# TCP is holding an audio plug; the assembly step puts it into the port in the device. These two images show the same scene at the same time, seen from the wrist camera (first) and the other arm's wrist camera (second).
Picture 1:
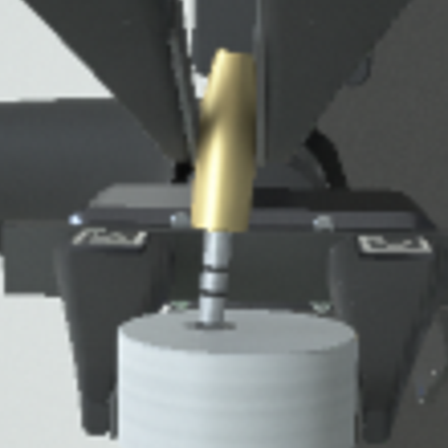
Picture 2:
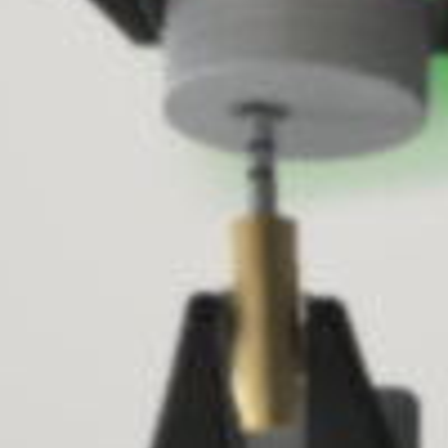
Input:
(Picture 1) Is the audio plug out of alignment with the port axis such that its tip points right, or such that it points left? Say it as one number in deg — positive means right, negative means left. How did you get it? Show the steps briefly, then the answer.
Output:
Tip at (210, 324)
30 mm back along its center line: (230, 113)
If it were straight, that would be at (214, 113)
The difference has a component of 16.1 px right
At about 7.14 px/mm, that's 16.1 / 7.14 = 2.3 mm
Its back end leans asin(2.3 / 30) = 4° that way, so its tip points left
Answer: -4

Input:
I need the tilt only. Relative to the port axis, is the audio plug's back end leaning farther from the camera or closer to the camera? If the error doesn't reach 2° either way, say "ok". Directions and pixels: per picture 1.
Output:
ok
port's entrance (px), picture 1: (209, 326)
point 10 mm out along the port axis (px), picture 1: (210, 256)
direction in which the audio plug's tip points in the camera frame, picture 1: [-0.10, 0.99, 0.05]
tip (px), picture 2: (260, 113)
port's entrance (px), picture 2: (259, 111)
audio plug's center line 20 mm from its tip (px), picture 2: (264, 272)
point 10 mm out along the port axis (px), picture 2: (254, 189)
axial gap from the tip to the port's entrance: 0.2 mm
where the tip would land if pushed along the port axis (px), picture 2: (260, 111)
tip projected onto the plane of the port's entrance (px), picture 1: (210, 326)
